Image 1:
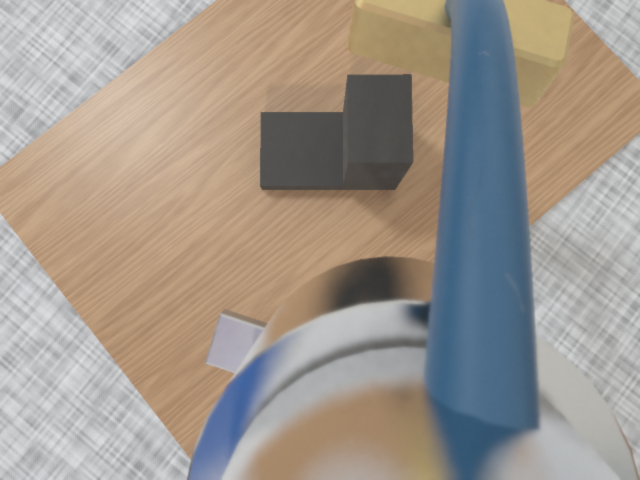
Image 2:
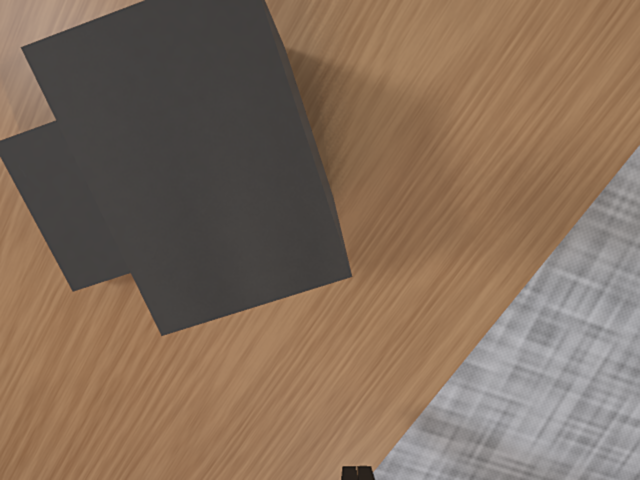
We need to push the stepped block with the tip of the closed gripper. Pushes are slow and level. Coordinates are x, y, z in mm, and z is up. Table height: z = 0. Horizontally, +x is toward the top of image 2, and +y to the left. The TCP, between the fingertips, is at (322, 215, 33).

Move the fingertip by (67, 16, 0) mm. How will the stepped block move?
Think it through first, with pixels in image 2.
The push goes from (356, 471) to (284, 208).
In image 2, it goes mostly up.
The center of mass is at (208, 162). Projected to the push's height, it's at (198, 167).
The push's line passes right of the center of mass.
Pushing up, right of the center of mass, turns it counterclockwise.
Answer: It slides, and turns counterclockwise by about 10° (seen from above).
